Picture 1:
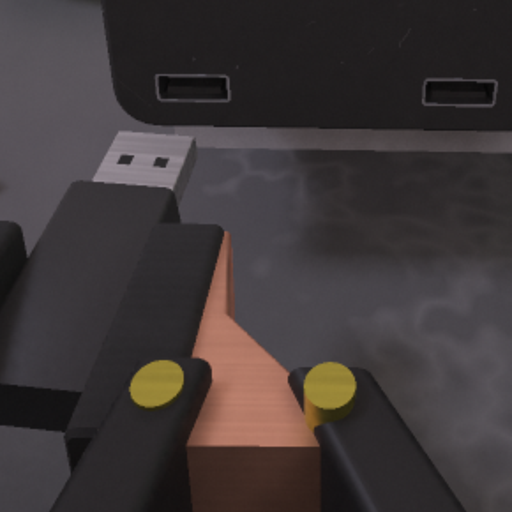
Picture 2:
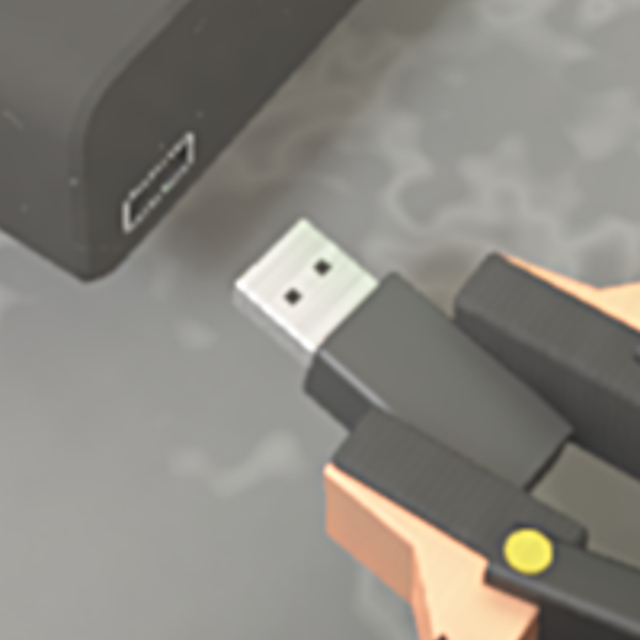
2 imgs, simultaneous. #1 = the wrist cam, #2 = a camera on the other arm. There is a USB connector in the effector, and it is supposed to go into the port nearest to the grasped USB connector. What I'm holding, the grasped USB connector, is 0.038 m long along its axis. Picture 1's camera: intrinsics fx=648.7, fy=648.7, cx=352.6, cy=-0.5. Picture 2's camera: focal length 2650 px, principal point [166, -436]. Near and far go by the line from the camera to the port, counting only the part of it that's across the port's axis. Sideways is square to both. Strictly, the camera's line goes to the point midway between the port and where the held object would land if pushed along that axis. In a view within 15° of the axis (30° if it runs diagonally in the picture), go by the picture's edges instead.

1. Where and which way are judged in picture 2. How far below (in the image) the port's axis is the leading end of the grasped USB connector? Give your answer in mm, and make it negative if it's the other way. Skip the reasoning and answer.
1.2
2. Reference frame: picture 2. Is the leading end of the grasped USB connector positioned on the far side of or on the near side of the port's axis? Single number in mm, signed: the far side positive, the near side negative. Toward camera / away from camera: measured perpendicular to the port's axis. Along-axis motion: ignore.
-0.8
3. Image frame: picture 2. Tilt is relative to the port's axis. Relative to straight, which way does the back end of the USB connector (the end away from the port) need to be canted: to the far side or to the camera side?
Camera side
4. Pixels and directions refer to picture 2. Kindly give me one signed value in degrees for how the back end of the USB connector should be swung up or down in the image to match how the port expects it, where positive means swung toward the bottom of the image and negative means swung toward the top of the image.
-10°
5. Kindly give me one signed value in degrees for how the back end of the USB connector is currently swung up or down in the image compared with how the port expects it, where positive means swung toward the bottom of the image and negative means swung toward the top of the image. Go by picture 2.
+10°
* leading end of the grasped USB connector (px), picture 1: [159, 143]
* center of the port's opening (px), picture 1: [192, 88]
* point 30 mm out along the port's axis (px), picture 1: [142, 202]
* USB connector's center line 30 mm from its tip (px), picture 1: [71, 333]
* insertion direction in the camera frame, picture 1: [0.00, -0.39, 0.92]
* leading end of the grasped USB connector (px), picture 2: [266, 259]
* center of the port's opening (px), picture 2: [158, 182]
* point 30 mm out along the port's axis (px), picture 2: [371, 309]
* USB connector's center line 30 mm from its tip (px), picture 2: [470, 436]
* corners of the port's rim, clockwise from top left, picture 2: [189, 136], [189, 161], [127, 229], [126, 204]
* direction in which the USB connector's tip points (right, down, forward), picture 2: [-0.73, -0.55, 0.40]
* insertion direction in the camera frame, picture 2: [-0.80, -0.37, 0.47]
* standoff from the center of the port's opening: 16.6 mm
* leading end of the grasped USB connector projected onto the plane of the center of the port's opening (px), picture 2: [151, 189]
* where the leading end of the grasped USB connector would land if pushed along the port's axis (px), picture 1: [184, 87]
